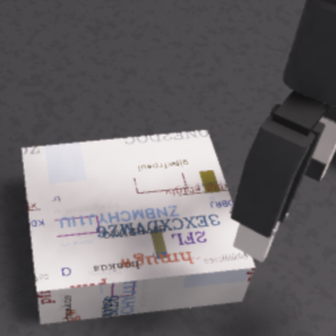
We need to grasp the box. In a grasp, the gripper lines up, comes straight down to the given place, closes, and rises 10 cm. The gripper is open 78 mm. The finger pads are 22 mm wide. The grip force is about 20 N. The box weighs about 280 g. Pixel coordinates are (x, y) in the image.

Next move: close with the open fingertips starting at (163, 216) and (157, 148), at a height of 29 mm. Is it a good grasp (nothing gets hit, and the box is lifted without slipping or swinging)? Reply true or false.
false
